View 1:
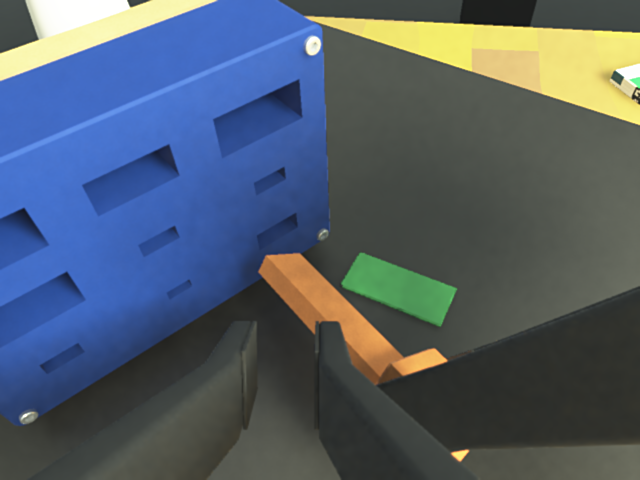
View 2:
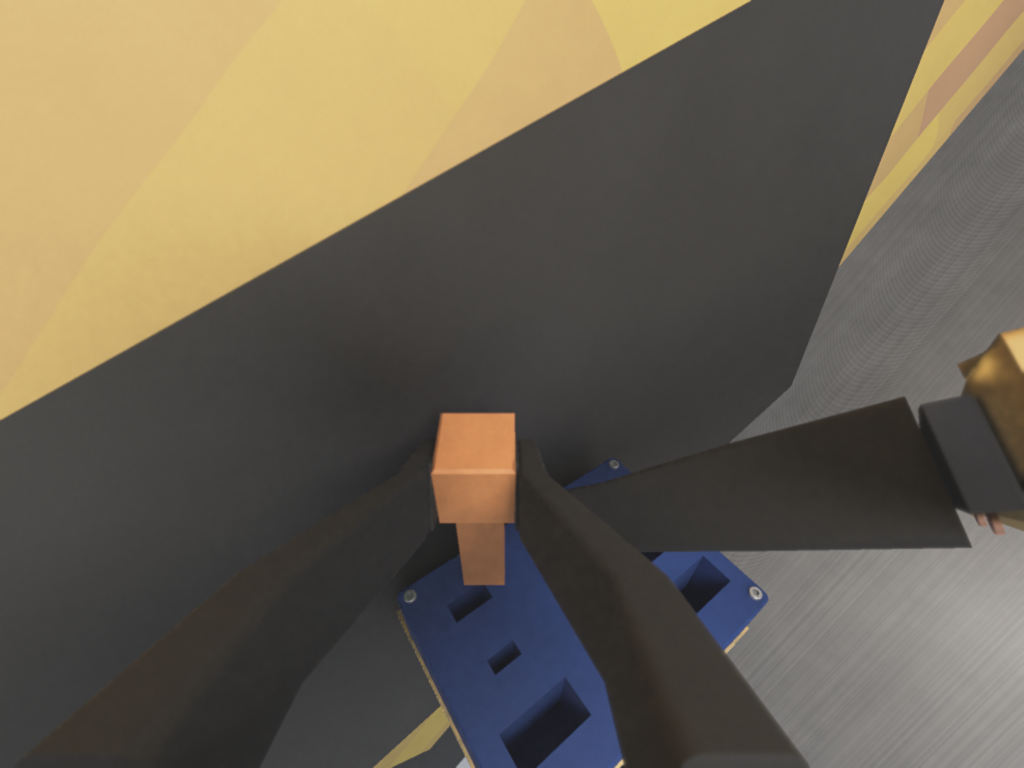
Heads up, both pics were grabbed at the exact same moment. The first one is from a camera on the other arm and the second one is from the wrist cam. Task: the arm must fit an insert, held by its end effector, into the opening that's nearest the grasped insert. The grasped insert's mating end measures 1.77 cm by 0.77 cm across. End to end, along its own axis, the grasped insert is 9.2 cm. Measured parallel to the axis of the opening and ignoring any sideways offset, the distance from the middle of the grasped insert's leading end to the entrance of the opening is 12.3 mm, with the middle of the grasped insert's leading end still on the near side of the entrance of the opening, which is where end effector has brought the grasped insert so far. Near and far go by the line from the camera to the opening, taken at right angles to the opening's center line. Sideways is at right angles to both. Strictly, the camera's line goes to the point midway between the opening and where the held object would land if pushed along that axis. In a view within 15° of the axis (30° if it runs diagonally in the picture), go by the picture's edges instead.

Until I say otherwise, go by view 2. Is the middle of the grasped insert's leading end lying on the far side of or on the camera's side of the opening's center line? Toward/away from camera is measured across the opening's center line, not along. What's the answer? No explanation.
Far side
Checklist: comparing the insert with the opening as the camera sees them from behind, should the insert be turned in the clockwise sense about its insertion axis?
No
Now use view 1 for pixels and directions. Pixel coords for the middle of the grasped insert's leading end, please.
(277,260)
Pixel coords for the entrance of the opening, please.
(277,231)
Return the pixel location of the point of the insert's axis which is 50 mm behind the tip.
(363,351)
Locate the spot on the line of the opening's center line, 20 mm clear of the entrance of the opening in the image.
(307,261)
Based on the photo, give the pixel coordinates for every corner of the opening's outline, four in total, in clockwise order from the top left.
(256,235), (296,212), (297,227), (259,250)
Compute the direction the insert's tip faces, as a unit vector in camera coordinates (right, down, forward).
[-0.62, -0.58, 0.53]
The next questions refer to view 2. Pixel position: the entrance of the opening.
(469,601)
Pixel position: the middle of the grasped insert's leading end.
(484,577)
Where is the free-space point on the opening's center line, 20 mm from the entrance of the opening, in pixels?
(467,580)
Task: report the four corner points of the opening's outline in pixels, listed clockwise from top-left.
(446,605), (482,581), (492,597), (456,622)
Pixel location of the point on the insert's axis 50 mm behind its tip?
(480,515)
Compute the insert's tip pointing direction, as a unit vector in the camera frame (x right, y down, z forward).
[0.00, 0.77, 0.64]
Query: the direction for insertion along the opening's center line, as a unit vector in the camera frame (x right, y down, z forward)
[0.00, 0.77, 0.64]
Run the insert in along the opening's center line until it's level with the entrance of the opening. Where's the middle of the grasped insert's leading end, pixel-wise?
(485,589)
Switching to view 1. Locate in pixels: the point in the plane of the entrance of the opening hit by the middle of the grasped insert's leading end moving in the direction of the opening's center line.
(260,241)
